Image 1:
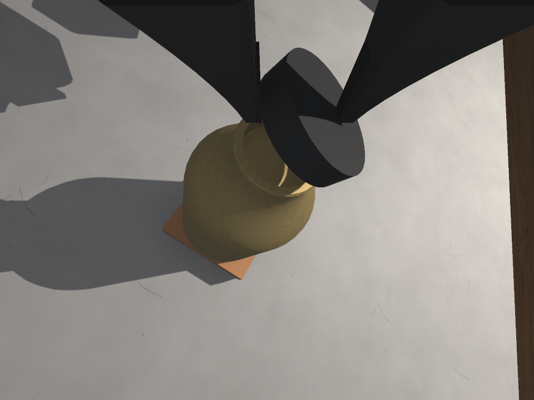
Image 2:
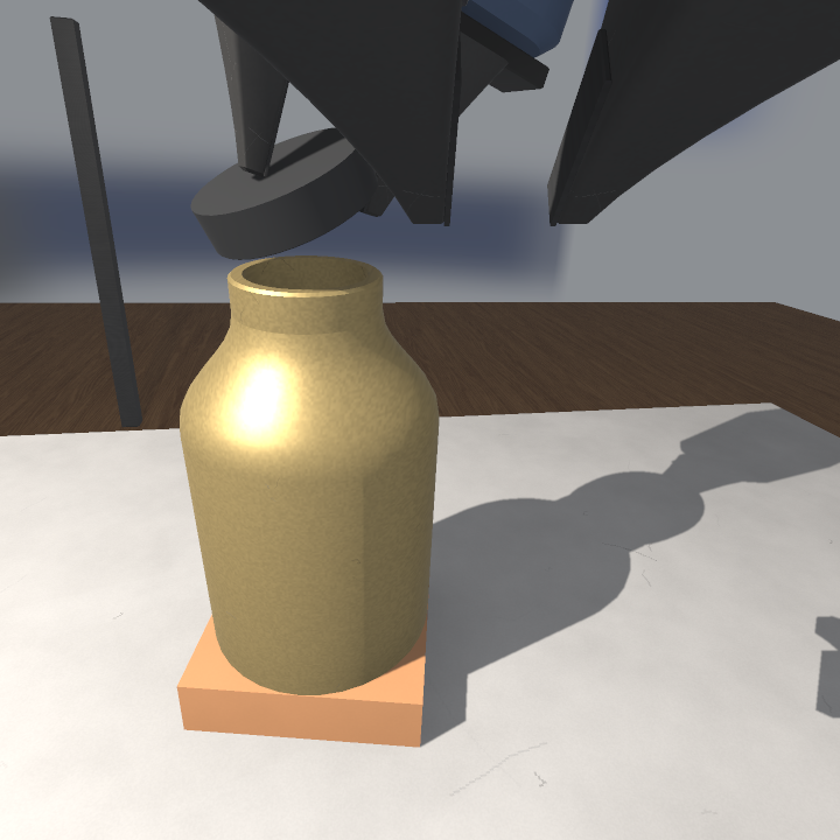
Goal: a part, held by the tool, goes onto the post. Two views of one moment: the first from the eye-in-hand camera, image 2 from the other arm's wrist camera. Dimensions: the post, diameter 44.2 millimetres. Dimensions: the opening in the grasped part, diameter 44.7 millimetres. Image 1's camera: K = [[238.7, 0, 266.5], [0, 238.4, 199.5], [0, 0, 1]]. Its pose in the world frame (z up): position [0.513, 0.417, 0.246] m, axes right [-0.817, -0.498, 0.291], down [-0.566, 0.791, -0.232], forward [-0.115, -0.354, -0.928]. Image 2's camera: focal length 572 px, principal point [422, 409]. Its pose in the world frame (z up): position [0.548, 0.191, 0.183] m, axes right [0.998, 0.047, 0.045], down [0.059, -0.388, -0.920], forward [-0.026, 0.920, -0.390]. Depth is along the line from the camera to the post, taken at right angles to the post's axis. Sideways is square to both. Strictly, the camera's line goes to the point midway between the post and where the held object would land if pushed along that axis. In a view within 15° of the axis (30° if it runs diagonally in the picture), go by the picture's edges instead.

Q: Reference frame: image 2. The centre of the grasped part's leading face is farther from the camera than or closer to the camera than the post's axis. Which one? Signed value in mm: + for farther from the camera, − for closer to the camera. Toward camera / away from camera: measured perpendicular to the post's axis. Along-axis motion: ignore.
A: -1
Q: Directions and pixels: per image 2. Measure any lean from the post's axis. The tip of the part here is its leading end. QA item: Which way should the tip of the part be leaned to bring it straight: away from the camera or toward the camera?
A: The tip should be leaned 10.8° toward the camera.
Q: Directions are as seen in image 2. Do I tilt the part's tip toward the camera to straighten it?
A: Yes.
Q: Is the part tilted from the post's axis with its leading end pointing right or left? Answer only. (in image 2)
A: right
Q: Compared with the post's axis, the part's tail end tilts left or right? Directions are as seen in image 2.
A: left
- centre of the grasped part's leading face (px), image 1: [304, 129]
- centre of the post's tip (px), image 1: [282, 149]
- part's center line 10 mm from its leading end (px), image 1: [326, 115]
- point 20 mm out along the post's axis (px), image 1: [303, 123]
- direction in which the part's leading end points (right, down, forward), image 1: [-0.69, 0.28, 0.67]
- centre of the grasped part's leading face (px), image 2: [296, 212]
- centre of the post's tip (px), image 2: [306, 272]
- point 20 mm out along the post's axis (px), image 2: [303, 199]
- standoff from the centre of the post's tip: 17 mm
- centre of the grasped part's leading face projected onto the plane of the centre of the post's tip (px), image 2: [299, 272]
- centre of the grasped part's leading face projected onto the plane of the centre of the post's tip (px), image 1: [286, 149]
